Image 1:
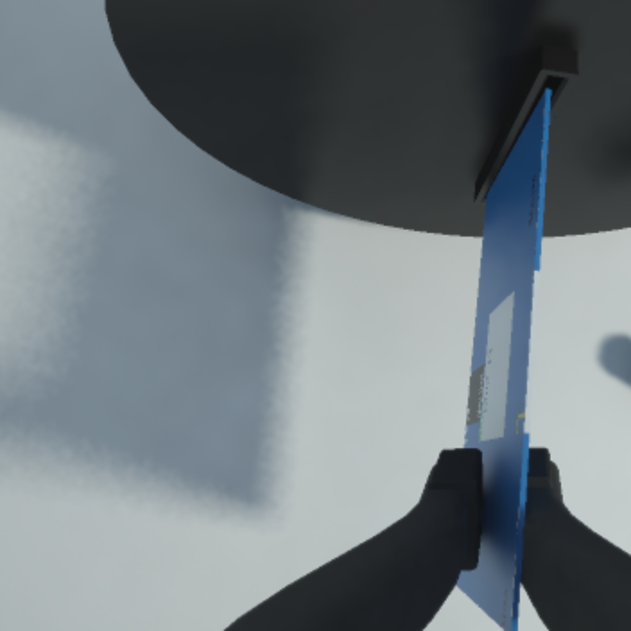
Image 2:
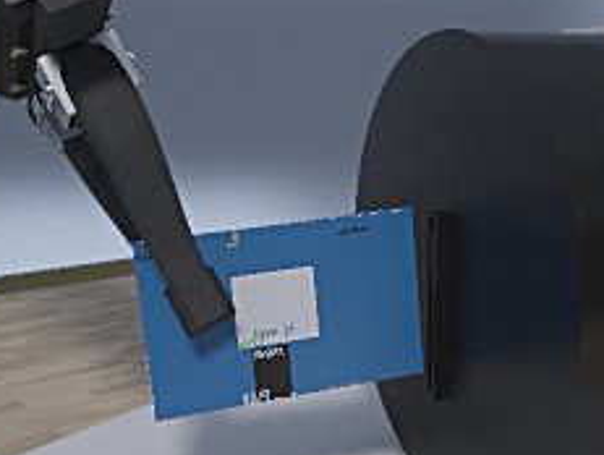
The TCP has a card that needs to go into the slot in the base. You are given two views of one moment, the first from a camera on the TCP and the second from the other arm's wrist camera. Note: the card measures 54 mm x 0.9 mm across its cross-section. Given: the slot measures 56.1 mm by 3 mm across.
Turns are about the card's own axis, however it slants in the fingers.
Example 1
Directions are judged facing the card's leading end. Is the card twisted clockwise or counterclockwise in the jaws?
Counterclockwise
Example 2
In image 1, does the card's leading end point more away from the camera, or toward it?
Away
